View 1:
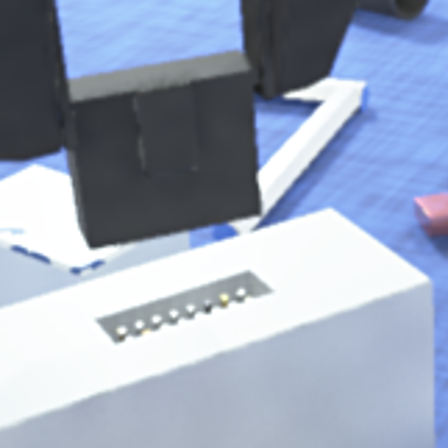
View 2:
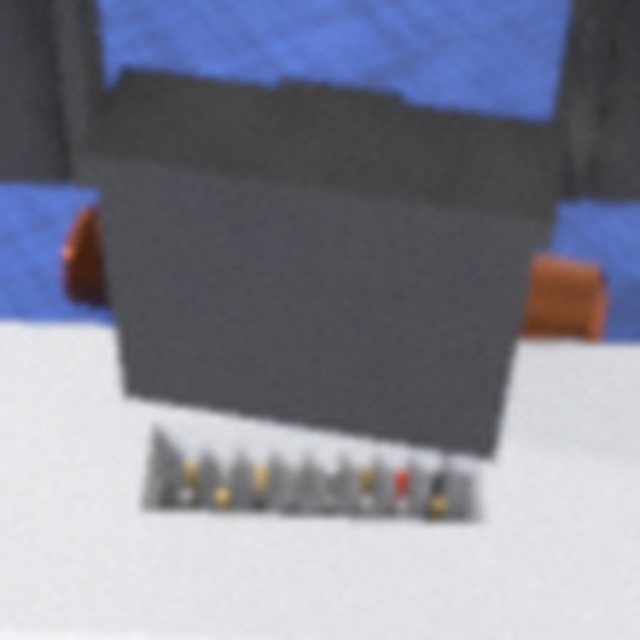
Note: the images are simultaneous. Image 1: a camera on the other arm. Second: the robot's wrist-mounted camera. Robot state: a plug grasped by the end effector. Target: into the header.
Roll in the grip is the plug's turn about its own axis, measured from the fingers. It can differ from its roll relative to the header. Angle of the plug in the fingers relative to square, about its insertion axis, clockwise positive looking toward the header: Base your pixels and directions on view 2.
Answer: +10°
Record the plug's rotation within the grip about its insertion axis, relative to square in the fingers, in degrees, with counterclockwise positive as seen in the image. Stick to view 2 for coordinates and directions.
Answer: -10°
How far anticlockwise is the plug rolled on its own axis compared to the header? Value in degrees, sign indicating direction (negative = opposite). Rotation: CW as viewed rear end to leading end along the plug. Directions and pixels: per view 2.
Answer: -10
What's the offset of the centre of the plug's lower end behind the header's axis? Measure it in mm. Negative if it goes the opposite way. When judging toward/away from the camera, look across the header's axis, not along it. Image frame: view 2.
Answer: -1.9
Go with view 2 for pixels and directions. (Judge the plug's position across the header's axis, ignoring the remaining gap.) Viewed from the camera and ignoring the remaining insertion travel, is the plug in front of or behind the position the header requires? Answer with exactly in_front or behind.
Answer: in_front
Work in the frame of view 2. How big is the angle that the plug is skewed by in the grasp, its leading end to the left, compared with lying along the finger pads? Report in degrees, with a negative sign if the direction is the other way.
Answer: 0
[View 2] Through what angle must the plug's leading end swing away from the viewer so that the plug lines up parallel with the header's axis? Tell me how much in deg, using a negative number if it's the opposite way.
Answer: 0
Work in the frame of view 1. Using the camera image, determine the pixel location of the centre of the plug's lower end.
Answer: (170, 223)
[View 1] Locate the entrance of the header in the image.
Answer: (185, 305)
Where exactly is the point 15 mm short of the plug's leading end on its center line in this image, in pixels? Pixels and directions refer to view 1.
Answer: (157, 115)
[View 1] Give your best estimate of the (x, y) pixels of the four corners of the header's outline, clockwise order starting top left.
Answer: (91, 318), (250, 268), (277, 292), (114, 345)
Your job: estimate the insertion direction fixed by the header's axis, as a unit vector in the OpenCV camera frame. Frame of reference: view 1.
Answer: [0.05, 0.88, 0.47]
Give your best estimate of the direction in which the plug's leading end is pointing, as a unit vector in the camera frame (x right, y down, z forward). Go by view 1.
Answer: [0.05, 0.88, 0.47]
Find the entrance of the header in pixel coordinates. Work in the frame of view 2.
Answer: (313, 471)
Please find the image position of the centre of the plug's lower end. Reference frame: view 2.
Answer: (316, 387)
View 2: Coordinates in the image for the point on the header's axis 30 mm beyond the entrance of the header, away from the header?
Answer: (323, 140)
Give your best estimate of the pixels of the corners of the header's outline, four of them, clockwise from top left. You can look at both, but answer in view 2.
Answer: (152, 420), (479, 432), (486, 525), (138, 511)
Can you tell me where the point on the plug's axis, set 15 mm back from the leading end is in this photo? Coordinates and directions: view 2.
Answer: (322, 212)
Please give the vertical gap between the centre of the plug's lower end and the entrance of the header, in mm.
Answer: 11.4 mm
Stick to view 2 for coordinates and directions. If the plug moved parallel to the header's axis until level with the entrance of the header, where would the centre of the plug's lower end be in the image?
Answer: (313, 494)
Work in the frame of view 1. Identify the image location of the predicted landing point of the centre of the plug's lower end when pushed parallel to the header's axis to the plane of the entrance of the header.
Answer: (178, 299)
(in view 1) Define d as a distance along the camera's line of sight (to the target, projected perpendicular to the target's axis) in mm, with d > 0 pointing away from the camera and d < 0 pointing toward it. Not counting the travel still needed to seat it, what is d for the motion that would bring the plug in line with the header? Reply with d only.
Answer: -1.8
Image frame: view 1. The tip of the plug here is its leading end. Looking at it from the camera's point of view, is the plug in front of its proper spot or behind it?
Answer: behind
